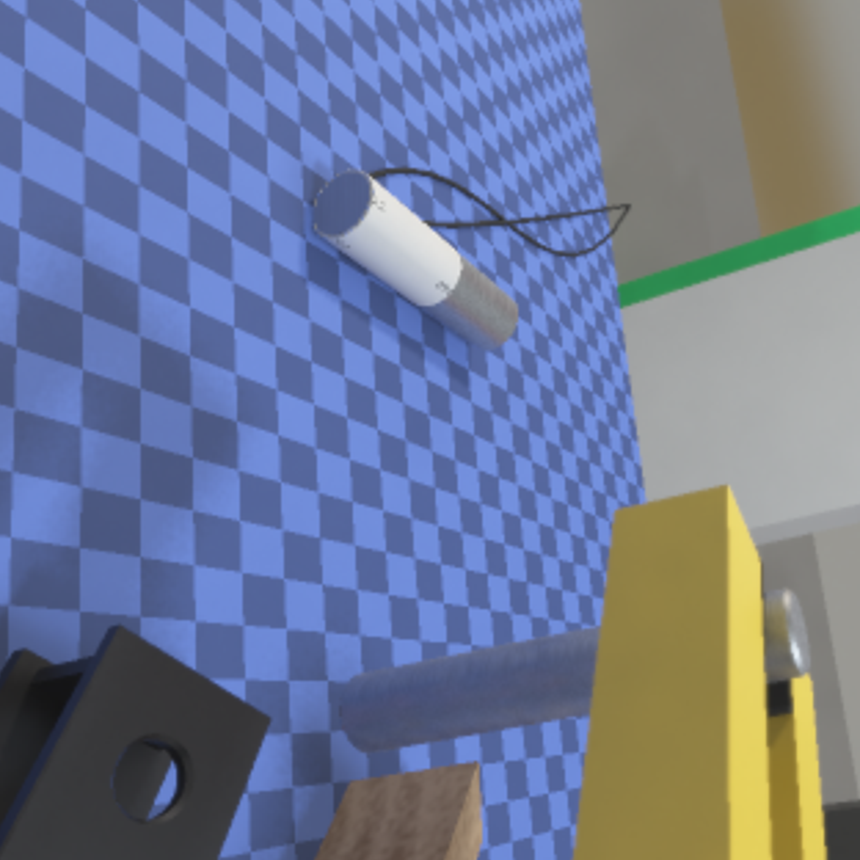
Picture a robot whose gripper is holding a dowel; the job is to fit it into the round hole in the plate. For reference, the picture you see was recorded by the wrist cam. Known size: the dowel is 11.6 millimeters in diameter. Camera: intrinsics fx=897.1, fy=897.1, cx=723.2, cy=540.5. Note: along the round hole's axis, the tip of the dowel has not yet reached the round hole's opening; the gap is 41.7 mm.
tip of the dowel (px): (363, 713)
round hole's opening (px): (154, 778)
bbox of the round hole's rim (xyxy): [117, 739, 189, 819]
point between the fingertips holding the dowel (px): (723, 600)
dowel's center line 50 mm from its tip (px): (688, 652)
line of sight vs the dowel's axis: 54°
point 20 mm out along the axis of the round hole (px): (252, 761)
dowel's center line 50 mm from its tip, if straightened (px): (677, 654)
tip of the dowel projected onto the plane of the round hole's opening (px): (151, 753)
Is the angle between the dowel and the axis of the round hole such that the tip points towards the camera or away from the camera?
towards
